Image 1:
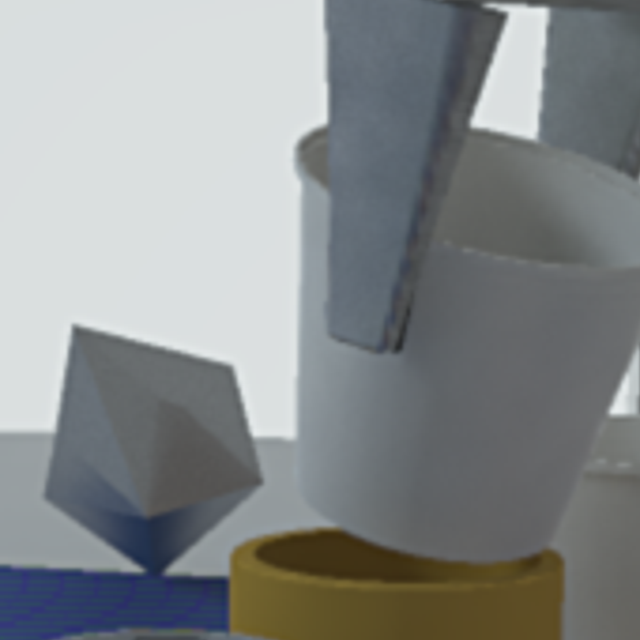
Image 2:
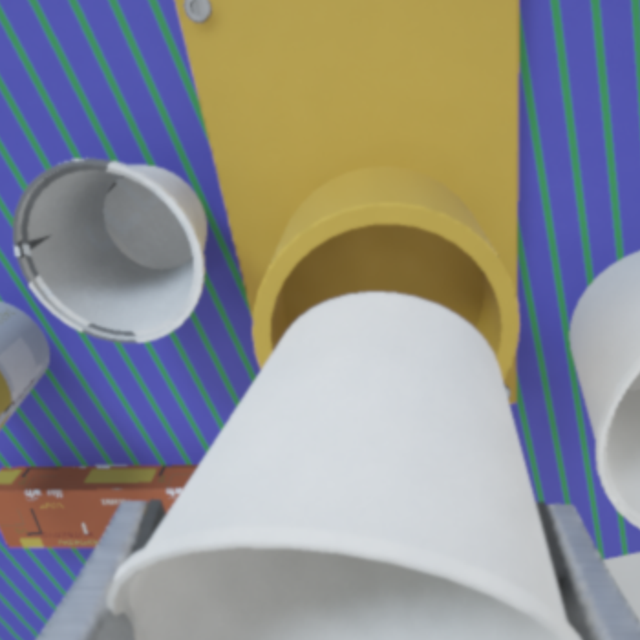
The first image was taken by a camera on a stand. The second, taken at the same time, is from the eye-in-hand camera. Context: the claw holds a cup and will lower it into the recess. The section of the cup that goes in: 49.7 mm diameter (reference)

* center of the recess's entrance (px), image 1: [398, 554]
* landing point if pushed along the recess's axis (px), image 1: [426, 558]
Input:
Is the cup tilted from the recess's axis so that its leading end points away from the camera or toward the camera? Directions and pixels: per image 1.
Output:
away
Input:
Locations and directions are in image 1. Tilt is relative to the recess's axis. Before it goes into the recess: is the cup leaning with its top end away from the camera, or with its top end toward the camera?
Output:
toward
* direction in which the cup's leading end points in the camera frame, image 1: [-0.24, 0.87, 0.43]
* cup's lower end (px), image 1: [427, 500]
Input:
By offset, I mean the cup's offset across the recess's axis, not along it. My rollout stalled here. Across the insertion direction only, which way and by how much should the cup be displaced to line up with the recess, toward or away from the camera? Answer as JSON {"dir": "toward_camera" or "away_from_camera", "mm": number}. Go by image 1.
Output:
{"dir": "away_from_camera", "mm": 2.6}
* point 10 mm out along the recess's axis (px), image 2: [386, 359]
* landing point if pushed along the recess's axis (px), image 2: [384, 362]
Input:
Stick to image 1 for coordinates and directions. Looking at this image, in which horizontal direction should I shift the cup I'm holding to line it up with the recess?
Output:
To the left.
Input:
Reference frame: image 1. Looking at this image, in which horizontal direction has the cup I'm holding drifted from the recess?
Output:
To the right.
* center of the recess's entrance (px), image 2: [385, 340]
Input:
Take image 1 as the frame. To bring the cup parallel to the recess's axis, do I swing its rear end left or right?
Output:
left
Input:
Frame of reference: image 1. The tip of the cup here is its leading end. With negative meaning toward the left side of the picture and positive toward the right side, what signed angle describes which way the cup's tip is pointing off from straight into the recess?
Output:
-10°
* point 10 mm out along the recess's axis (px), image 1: [399, 502]
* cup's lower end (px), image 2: [386, 384]
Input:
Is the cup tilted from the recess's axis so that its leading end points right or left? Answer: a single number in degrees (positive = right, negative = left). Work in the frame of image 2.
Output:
9
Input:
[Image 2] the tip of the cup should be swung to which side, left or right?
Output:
left
